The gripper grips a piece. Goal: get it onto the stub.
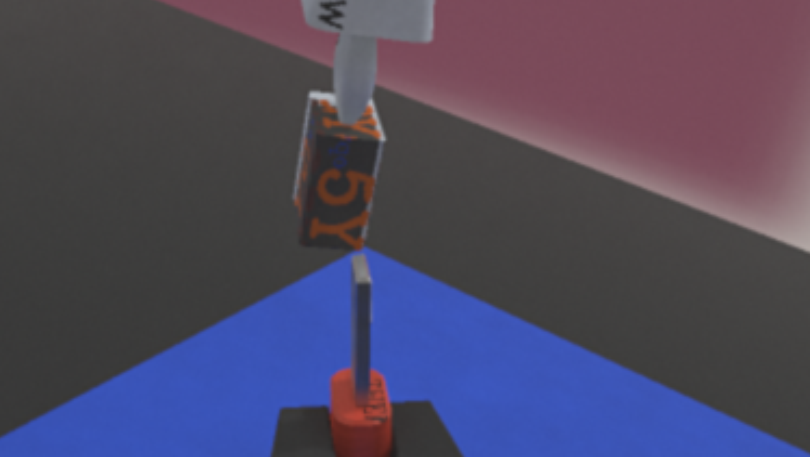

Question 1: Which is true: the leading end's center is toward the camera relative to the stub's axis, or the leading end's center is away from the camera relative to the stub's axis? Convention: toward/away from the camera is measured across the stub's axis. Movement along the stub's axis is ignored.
away
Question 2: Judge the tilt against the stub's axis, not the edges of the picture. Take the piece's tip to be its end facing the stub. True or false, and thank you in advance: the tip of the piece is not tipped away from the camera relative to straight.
False
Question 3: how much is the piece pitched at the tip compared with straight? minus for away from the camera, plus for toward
-5.0°
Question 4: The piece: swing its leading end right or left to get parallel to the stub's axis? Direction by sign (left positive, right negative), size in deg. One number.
-8.9
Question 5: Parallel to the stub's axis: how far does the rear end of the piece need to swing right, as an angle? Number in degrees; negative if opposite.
-8.9
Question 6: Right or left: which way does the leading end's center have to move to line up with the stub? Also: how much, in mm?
right, 5.1 mm
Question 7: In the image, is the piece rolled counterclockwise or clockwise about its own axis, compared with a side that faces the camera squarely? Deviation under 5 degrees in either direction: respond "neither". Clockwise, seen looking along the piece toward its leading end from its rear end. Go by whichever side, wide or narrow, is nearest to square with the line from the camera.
counterclockwise
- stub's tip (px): (361, 265)
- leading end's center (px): (327, 222)
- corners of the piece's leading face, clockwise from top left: (293, 195), (352, 200), (364, 252), (298, 246)
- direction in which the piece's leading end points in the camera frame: [-0.17, 0.90, 0.41]
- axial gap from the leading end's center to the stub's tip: 1.6 mm
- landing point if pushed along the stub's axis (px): (327, 231)
